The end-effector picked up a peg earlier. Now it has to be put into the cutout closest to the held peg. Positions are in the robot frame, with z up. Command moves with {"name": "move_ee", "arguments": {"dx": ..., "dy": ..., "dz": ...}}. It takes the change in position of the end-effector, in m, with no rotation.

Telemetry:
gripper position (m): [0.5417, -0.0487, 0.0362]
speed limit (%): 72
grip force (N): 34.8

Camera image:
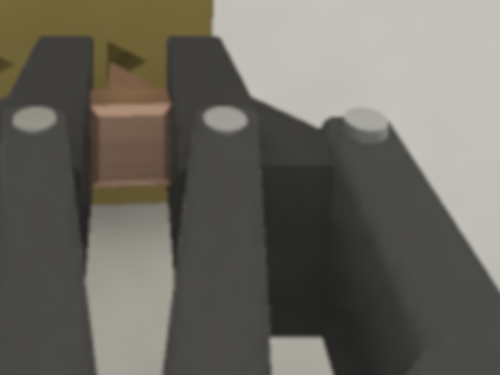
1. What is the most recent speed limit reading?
72%
